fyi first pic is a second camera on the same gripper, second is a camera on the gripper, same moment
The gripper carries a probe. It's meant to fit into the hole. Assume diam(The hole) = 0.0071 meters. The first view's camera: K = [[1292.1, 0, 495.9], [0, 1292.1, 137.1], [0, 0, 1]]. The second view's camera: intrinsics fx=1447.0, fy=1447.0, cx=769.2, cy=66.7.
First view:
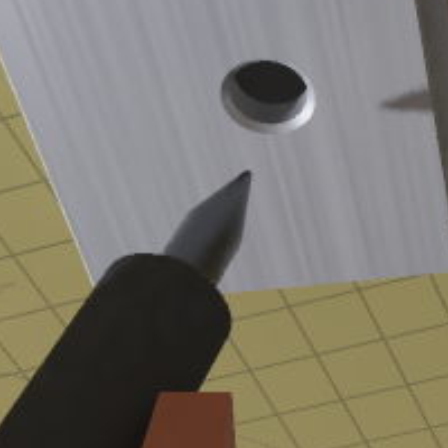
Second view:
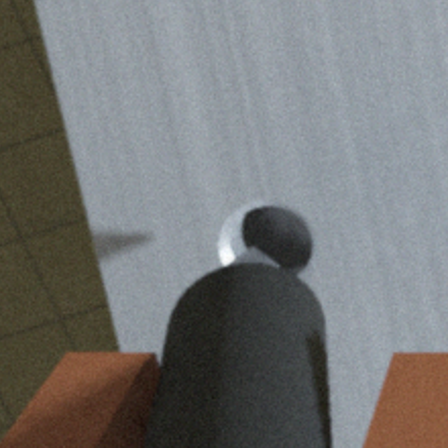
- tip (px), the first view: [248, 173]
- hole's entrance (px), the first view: [267, 97]
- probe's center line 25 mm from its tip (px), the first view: [116, 386]
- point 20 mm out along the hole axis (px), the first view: [240, 248]
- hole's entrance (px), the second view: [269, 247]
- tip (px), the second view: [252, 251]
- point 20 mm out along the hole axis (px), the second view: [190, 345]
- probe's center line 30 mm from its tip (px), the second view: [241, 420]
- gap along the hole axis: 0.8 cm
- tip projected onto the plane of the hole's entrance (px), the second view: [279, 219]
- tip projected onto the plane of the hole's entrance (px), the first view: [258, 119]
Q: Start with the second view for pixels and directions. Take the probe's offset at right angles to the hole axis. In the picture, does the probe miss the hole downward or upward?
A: It misses upward in the picture.
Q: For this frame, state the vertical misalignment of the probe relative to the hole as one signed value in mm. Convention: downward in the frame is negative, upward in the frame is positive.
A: +3 mm
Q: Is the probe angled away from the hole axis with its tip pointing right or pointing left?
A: left
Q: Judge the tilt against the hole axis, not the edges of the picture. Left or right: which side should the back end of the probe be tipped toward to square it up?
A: Left
